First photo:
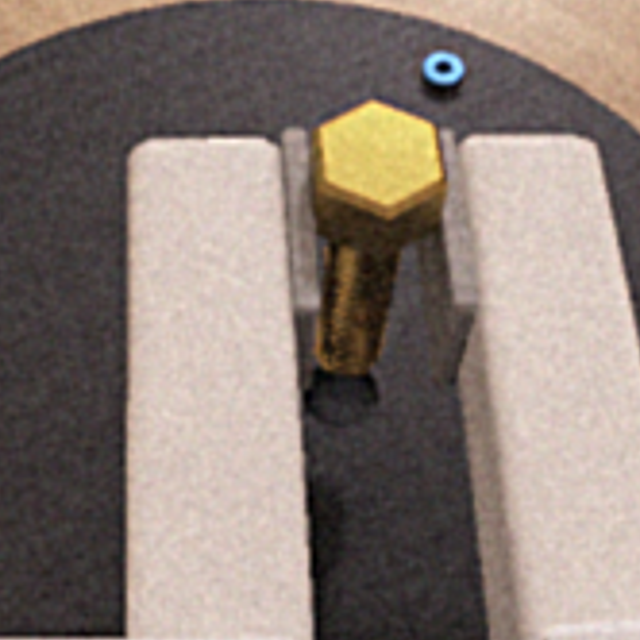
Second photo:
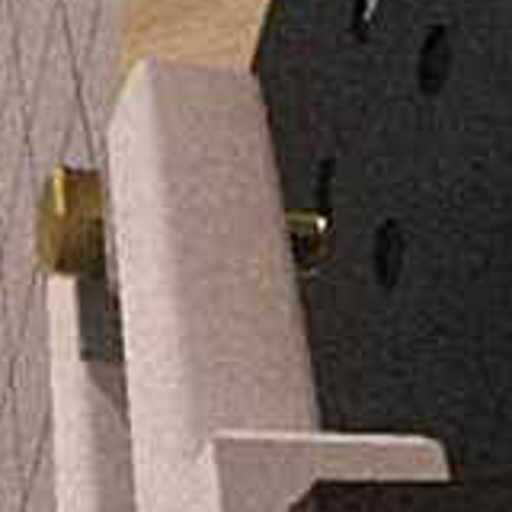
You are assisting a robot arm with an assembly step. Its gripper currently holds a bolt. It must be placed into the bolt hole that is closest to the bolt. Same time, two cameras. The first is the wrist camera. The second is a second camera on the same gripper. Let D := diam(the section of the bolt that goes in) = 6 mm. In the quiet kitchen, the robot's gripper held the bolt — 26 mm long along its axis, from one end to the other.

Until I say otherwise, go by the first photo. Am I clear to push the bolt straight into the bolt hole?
Yes. It's lined up and straight, so guide it straight in.

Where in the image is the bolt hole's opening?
(340, 393)

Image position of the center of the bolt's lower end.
(347, 347)

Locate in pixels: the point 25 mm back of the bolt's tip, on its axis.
(378, 165)

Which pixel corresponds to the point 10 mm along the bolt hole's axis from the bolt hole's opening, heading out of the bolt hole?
(349, 334)

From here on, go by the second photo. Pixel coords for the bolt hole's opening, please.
(388, 252)

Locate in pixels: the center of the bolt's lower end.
(316, 246)

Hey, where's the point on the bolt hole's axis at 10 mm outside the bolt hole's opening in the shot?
(294, 245)

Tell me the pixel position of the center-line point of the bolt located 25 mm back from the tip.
(61, 222)

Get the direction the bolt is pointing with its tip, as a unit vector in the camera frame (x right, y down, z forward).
[0.98, 0.11, 0.15]

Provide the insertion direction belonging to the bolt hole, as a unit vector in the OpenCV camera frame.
[0.98, 0.10, 0.14]

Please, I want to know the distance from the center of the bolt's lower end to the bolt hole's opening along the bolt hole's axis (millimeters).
8 mm

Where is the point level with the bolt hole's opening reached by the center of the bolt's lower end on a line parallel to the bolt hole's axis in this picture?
(387, 251)

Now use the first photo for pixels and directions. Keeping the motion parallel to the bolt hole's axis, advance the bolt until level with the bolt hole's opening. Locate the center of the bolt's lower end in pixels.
(340, 391)
